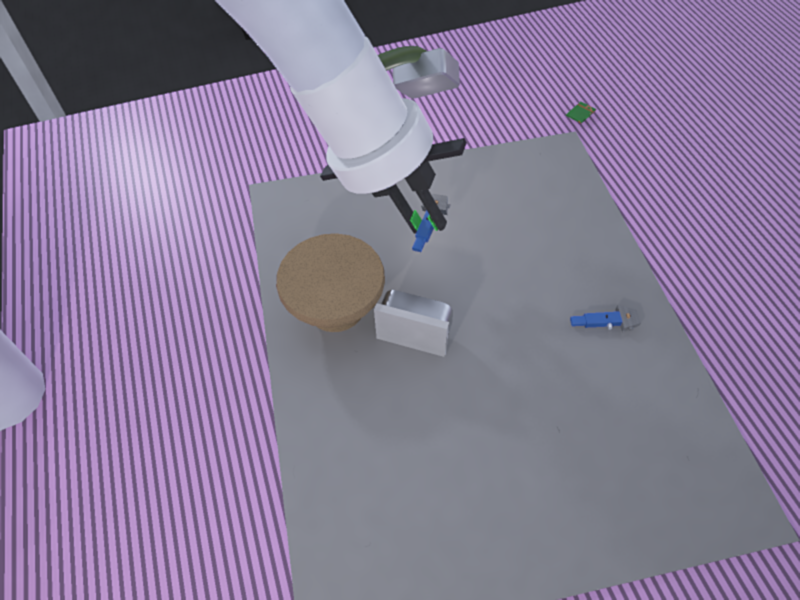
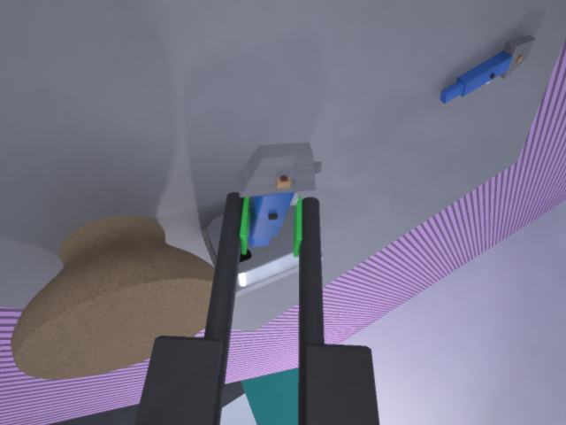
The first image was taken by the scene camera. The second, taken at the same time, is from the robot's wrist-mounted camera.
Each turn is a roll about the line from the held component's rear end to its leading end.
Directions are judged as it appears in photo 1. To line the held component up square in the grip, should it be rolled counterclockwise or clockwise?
Counterclockwise

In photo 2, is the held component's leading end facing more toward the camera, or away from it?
Away

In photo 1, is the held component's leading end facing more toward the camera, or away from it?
Toward

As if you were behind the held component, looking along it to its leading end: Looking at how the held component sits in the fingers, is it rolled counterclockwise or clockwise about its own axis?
Counterclockwise
